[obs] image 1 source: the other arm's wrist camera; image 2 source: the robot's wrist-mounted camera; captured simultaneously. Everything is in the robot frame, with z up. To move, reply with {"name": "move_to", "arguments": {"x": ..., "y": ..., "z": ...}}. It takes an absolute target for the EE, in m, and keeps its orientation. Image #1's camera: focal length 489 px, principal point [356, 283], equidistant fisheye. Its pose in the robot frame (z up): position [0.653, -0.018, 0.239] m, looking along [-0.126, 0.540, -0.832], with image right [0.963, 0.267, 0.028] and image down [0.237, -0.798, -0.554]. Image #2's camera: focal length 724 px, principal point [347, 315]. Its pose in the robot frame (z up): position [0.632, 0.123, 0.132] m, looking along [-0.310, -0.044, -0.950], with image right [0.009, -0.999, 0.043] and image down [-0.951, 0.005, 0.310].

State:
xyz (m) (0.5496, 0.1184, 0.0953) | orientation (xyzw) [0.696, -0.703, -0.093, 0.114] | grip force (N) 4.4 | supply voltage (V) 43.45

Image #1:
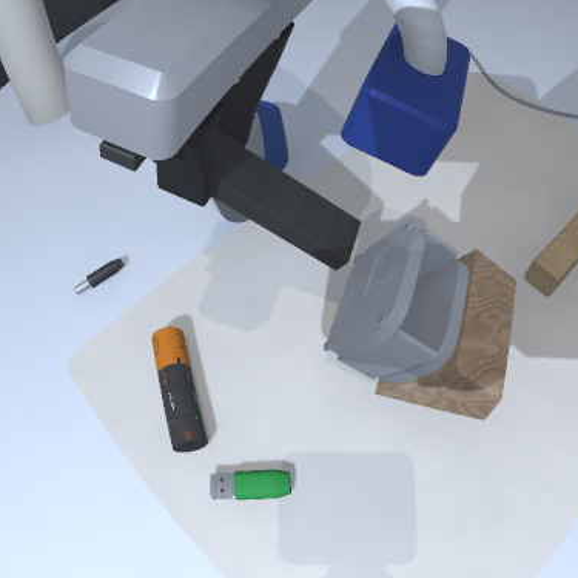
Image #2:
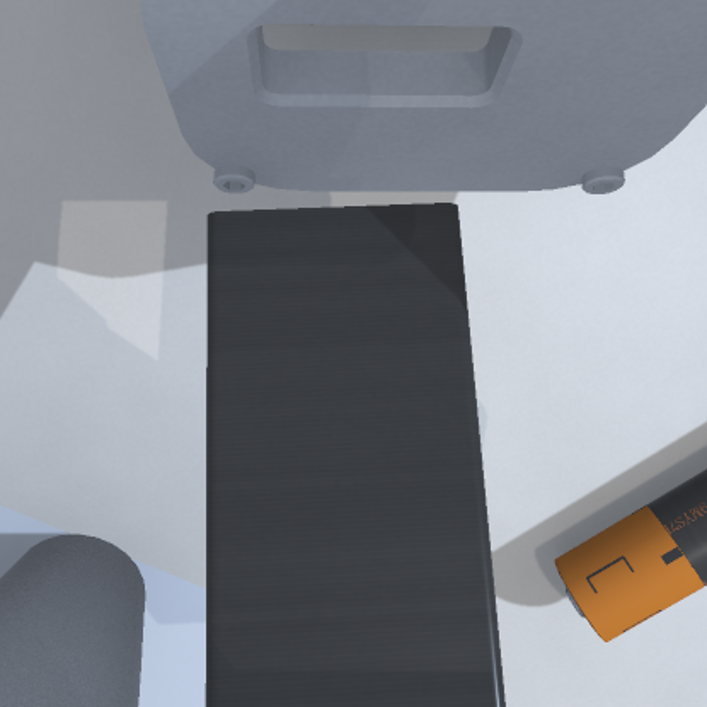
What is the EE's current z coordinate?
0.0953
